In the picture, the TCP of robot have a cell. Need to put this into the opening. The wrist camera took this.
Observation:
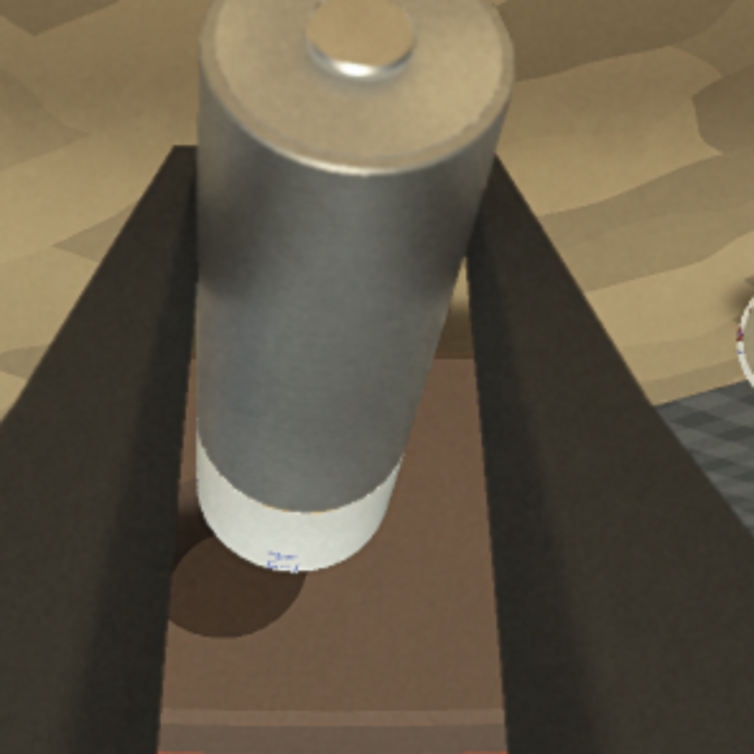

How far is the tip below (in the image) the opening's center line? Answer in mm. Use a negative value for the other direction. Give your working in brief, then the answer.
Tip at (293, 482), opening at (222, 554)
Gap along the axis ≈ 33.3 mm
Pushed straight in, it lands at (300, 550)
Its miss has a component of 5.4 px toward the top of the picture
Scale that way ≈ 7.3 px/mm
Offset = 5.4 / 7.3 = 0.7 mm
Answer: -0.7

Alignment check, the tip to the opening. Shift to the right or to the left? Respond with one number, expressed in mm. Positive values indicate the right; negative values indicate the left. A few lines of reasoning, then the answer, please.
Tip at (293, 482), opening at (222, 554)
Gap along the axis ≈ 33.3 mm
Pushed straight in, it lands at (300, 550)
Its miss has a component of 77.3 px to the right
Scale that way ≈ 7.58 px/mm
Offset = 77.3 / 7.58 = 10.2 mm
Answer: -10.2

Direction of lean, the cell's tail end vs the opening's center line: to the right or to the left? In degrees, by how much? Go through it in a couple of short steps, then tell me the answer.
Tip at (293, 482)
50 mm back along its center line: (333, 218)
If it were straight, that would be at (275, 300)
The difference has a component of 57.0 px to the right
At about 13.23 px/mm, that's 57.0 / 13.23 = 4.3 mm
Its tail end leans asin(4.3 / 50) = 5° that way, so its tip points to the left
Answer: Right, 5°

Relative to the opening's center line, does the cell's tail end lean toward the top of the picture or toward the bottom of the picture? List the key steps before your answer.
Tip at (293, 482)
50 mm back along its center line: (333, 218)
If it were straight, that would be at (275, 300)
The difference has a component of 86.2 px toward the top of the picture
At about 11.96 px/mm, that's 86.2 / 11.96 = 7.2 mm
Its tail end leans asin(7.2 / 50) = 8° that way, so its tip points toward the bottom of the picture
Answer: Up

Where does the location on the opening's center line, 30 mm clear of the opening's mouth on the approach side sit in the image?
(202, 496)

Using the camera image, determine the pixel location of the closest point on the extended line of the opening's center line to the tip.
(199, 488)
